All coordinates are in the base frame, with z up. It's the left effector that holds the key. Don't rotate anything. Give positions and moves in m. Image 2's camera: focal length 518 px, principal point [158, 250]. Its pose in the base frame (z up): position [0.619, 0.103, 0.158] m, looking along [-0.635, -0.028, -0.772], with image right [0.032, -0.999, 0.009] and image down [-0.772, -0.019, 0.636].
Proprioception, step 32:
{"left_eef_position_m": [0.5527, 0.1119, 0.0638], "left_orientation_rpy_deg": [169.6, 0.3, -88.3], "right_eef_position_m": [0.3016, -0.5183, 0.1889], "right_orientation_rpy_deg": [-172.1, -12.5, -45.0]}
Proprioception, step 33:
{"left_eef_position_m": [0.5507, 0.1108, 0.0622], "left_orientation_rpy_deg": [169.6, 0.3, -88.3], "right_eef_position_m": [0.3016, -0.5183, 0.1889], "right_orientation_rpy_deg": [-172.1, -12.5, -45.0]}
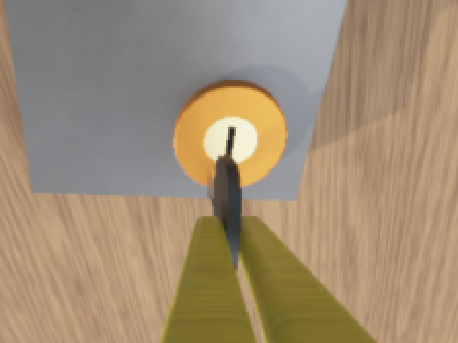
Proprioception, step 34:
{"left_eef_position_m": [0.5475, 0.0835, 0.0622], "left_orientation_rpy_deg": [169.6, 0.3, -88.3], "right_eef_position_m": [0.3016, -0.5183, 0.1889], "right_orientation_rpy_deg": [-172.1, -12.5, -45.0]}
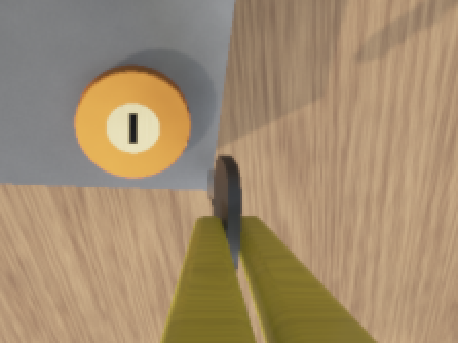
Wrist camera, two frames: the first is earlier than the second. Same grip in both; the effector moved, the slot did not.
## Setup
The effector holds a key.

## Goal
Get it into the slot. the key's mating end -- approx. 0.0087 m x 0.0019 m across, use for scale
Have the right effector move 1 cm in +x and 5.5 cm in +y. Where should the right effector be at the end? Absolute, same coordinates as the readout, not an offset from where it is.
[0.3116, -0.4633, 0.1889]

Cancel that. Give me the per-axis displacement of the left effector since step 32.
[-0.0052, -0.0284, -0.0016]
